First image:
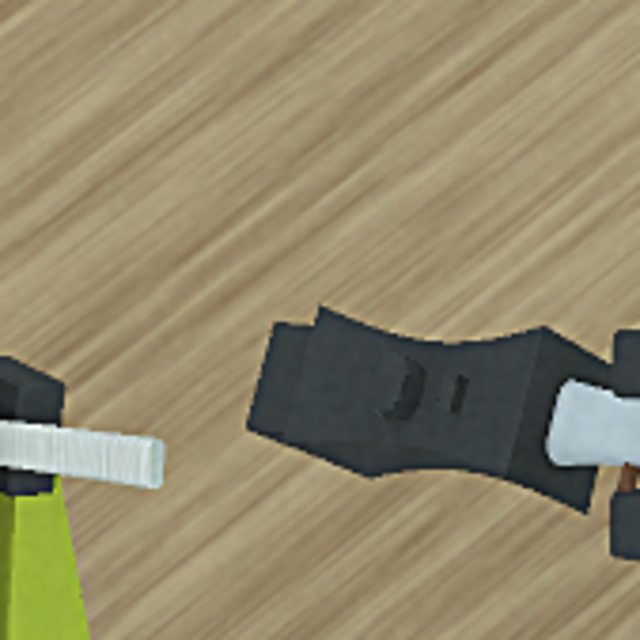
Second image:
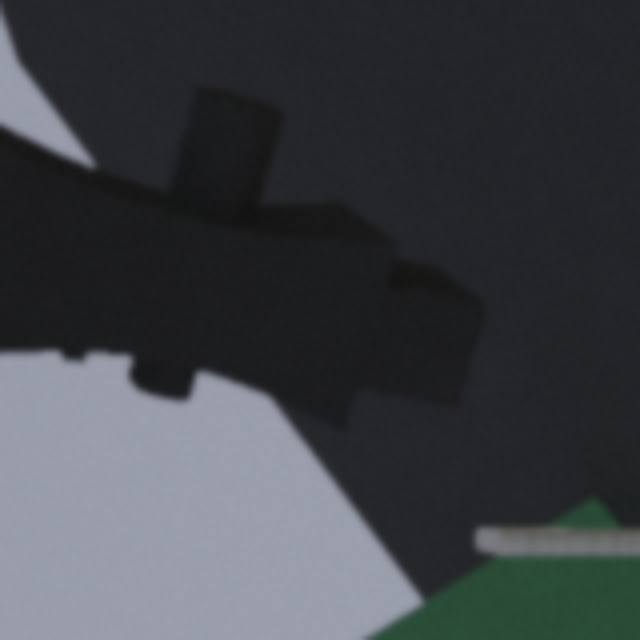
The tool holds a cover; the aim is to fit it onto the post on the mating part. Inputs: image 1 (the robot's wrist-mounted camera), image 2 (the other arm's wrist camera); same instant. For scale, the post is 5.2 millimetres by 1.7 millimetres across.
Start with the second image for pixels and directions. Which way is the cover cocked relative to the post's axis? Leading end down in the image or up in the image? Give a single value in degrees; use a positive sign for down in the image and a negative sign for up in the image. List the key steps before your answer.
Leading end at (448, 337)
30 mm back along its center line: (72, 254)
If it were straight, that would be at (62, 315)
The difference has a component of 60.6 px up in the image
At about 13.71 px/mm, that's 60.6 / 13.71 = 4.4 mm
Its tail end leans asin(4.4 / 30) = 8° that way, so its leading end points down in the image
Answer: 8
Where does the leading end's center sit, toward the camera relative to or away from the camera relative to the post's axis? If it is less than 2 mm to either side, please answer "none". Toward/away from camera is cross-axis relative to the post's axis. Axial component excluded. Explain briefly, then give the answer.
The second image: leading end at (448, 337), post at (488, 540)
The first image: leading end at (283, 385), post at (156, 463)
Let g be the gap along the axis, d the offset away from the second image's camera, and s the offset downward in the second image
s ≈ -15.7 mm
In the second image it looks 3.4 mm out along the axis: 0.93 g + 0.36 d + 0.02 s = 3.4
In the first image it looks -10.2 mm across the axis (down is positive): -0.99 d + 0.14 s = -10.2
Solving: g = 0.9 mm, d = 8.1 mm
Answer: Away
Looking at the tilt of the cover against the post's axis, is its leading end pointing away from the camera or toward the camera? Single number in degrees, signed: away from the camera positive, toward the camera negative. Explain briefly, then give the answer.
If it were straight, the cover would be seen about 70° from end-on
It's seen about 68° from end-on
Its tail end leans 70 - 68 = 2° toward the camera, so its leading end points away from the camera
Answer: 2
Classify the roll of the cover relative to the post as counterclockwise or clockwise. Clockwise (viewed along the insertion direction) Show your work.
Across its leading end, its midline runs from (433, 388) to (463, 284)
Matched to the post, that would run from (439, 391) to (457, 283)
So it's rolled about 17° clockwise
Answer: Clockwise
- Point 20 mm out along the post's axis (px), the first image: (275, 479)
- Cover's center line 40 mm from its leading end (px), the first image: (587, 425)
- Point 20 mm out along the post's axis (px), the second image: (227, 538)
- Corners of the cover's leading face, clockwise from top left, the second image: (439, 266), (490, 304), (458, 411), (410, 367)
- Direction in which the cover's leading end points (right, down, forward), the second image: [0.87, 0.17, 0.46]
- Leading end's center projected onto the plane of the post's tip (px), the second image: (458, 337)
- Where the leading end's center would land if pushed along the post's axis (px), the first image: (279, 385)
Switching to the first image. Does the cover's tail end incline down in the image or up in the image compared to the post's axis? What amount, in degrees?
Down, 2°
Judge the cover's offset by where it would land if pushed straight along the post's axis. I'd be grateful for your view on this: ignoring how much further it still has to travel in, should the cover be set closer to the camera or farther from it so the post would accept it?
closer
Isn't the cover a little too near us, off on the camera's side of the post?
No
